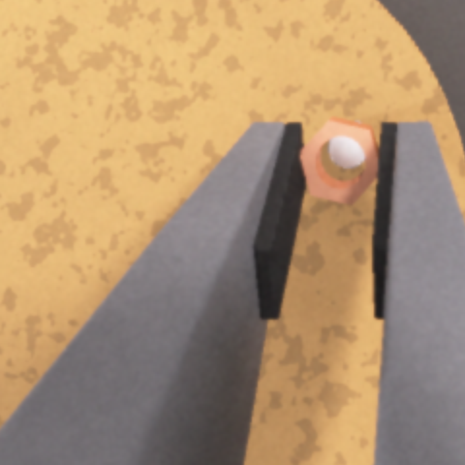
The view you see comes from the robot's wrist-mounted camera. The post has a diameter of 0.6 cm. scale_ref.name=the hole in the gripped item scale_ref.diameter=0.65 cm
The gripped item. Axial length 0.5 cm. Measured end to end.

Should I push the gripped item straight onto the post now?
Yes. It's lined up and straight, so guide it straight on.
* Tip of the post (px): [348, 148]
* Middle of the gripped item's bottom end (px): [344, 156]
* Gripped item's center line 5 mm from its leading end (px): [340, 162]
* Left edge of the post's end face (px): [328, 148]
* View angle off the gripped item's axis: 10 degrees
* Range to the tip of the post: 11.6 cm
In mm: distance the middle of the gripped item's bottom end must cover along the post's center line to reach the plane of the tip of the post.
Unclear from nearly end-on: roughly 3 to 16 mm. A look from the side would help.
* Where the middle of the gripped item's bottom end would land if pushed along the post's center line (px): [348, 148]
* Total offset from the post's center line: 0 mm
